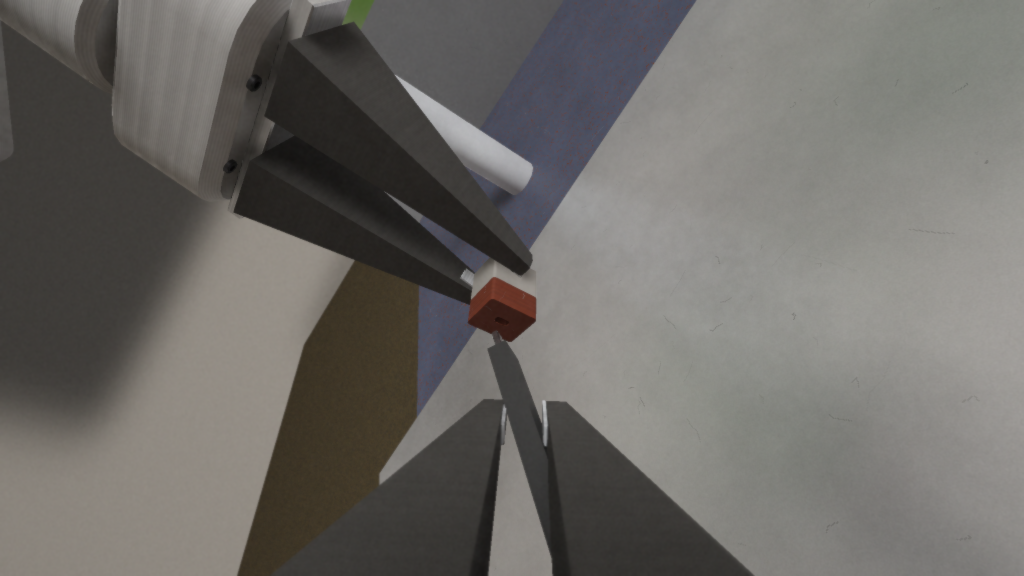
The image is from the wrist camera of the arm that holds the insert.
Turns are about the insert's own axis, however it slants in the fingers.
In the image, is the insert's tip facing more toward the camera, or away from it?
away
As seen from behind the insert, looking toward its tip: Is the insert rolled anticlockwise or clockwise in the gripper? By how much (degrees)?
23° anticlockwise
